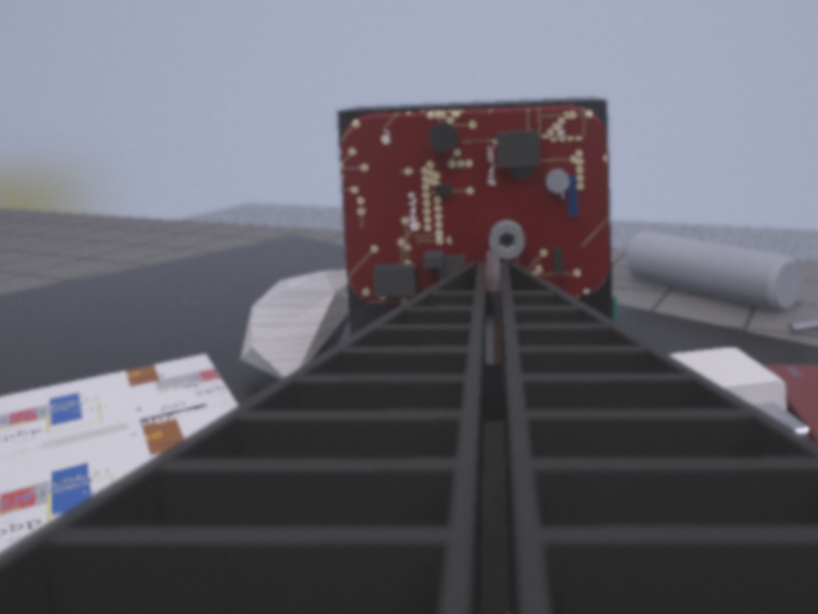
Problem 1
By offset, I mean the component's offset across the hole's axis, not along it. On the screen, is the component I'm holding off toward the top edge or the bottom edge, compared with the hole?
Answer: bottom

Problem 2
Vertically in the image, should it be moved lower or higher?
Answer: Higher

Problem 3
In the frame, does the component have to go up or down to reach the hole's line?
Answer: It has to go up in the frame.

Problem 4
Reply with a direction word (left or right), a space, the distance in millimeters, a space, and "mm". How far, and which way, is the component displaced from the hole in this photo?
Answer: left 4 mm

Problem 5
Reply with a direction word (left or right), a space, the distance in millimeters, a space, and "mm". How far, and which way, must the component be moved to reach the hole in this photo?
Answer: right 4 mm

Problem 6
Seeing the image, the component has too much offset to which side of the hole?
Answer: The left
